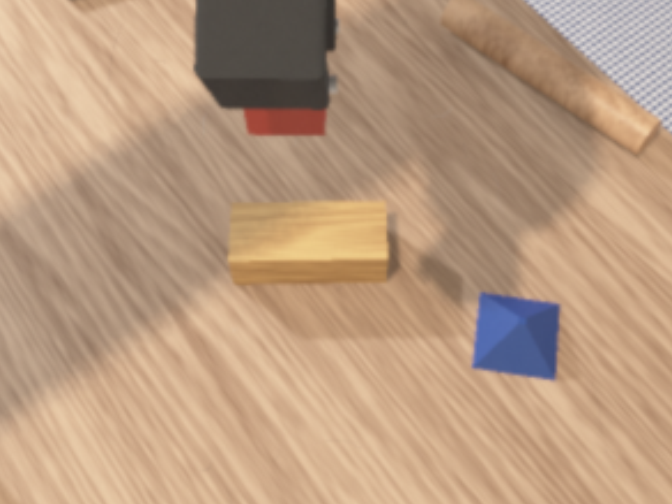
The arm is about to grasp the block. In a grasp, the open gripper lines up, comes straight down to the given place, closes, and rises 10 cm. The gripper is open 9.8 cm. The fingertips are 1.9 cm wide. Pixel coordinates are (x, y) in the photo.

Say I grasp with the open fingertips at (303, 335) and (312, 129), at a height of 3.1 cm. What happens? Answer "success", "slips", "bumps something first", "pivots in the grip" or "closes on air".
closes on air
